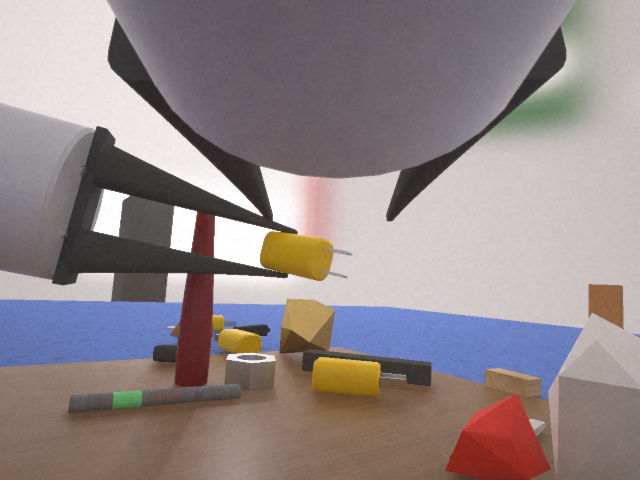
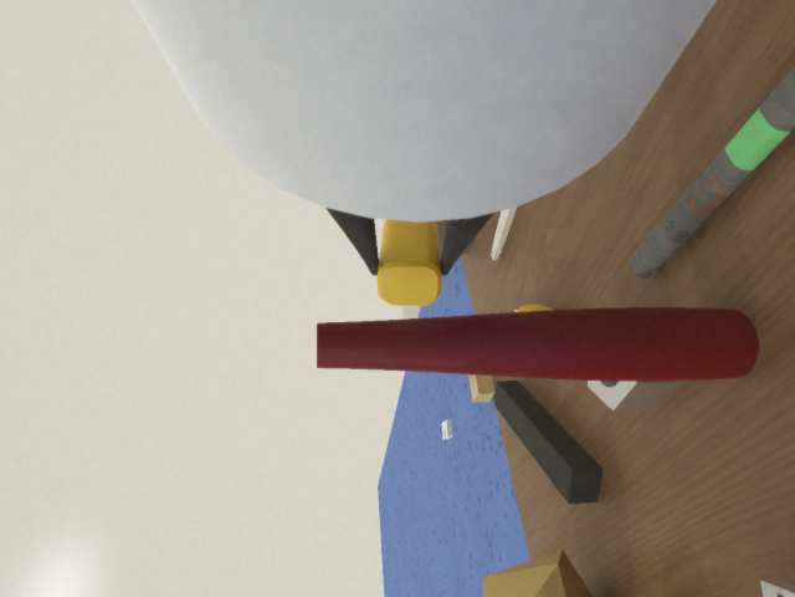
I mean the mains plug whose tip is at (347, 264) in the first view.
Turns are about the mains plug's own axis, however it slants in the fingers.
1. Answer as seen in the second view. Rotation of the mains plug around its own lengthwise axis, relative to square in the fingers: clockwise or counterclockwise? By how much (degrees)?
0 degrees
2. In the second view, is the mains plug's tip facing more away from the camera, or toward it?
Away
